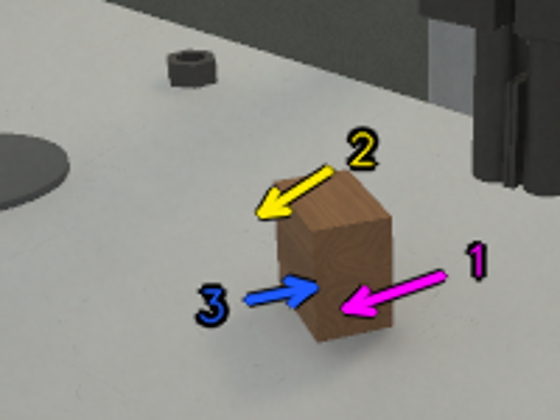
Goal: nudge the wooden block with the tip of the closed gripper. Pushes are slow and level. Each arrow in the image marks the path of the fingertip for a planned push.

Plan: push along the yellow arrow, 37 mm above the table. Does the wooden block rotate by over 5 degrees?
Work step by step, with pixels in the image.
The push goes from (328, 170) to (262, 213).
In the image, it goes mostly left.
The center of mass is at (333, 253). Projected to the push's height, it's at (331, 219).
The push's line passes above the center of mass.
Pushing left, above the center of mass, turns it counterclockwise.
Answer: Yes
